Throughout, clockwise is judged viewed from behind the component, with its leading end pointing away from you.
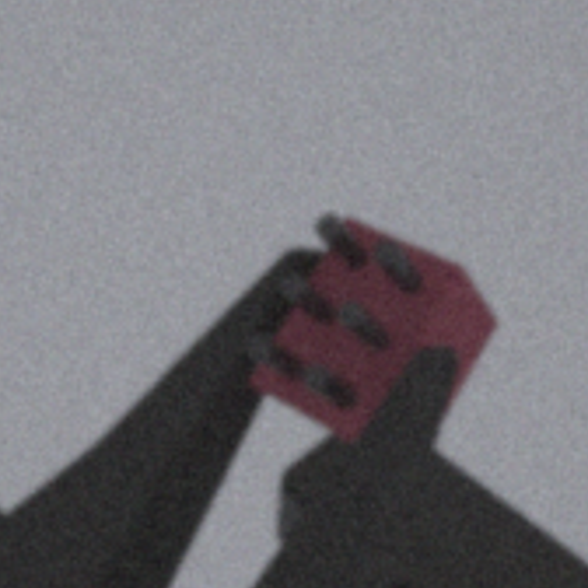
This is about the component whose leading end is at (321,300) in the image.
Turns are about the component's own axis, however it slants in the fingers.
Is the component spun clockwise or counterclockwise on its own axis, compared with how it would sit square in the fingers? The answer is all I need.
Clockwise
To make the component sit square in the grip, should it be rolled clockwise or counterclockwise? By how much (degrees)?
11.2° counterclockwise
